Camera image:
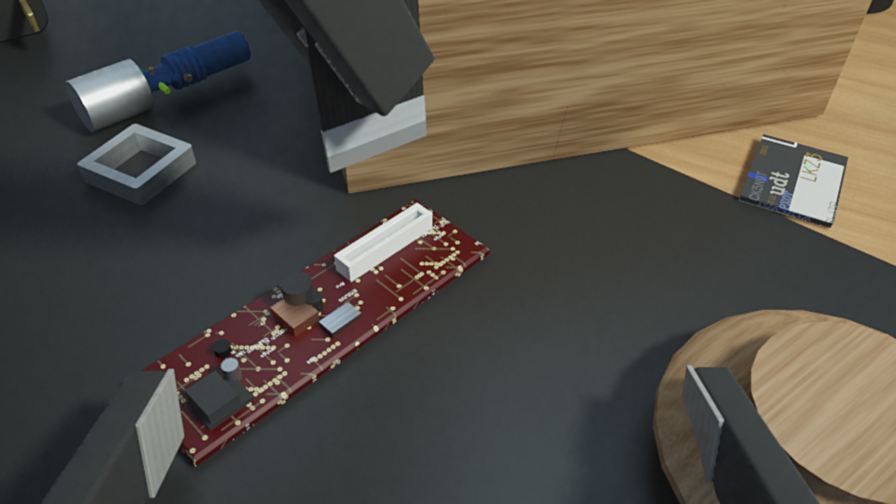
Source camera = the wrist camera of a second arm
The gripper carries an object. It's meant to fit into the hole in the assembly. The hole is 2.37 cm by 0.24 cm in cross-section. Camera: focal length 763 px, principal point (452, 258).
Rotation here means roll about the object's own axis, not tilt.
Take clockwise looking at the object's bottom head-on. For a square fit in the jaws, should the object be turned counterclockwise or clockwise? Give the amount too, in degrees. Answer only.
14° clockwise
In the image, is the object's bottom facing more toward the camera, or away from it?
Away
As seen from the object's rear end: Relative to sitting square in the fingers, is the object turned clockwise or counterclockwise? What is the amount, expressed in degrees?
14° clockwise
